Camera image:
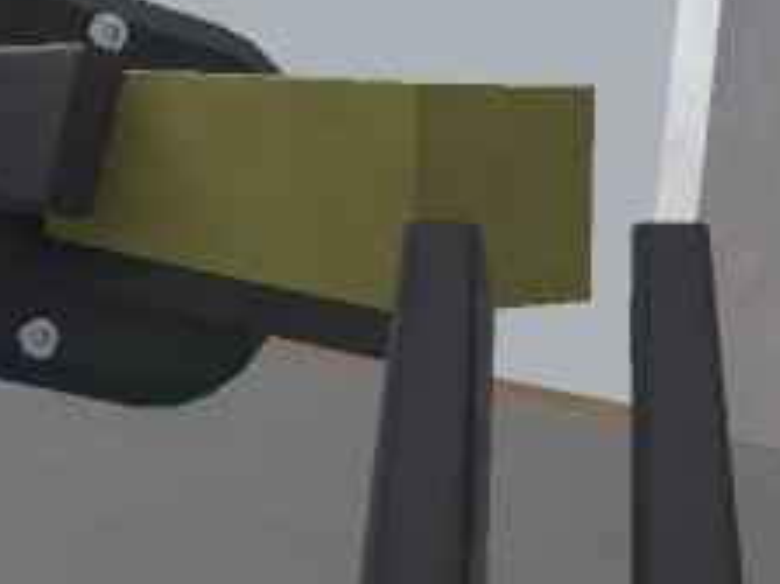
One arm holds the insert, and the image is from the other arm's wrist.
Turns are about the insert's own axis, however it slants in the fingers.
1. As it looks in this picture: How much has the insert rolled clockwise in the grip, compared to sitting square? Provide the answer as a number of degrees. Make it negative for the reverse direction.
-14
